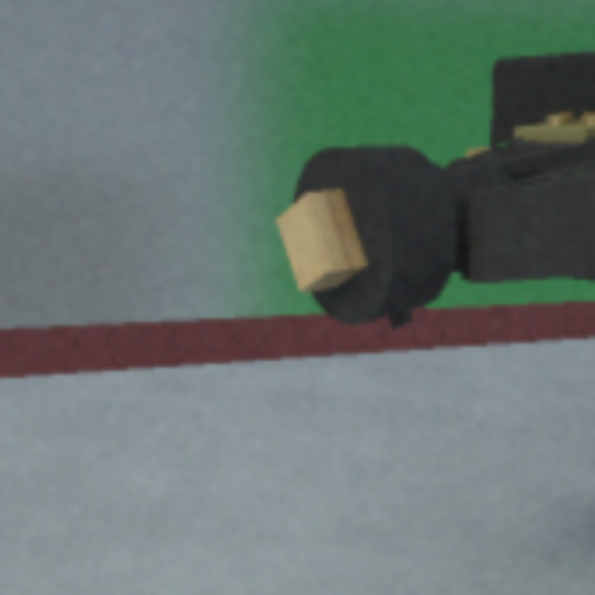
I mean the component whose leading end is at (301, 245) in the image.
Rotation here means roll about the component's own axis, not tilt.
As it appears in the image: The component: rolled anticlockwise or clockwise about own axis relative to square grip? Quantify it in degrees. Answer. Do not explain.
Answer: 28 degrees anticlockwise

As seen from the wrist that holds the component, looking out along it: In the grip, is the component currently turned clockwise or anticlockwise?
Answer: clockwise

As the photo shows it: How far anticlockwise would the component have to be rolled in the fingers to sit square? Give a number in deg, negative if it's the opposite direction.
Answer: -28

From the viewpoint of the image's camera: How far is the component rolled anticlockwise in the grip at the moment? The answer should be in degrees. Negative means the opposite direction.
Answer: 28

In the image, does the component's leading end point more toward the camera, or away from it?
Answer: toward
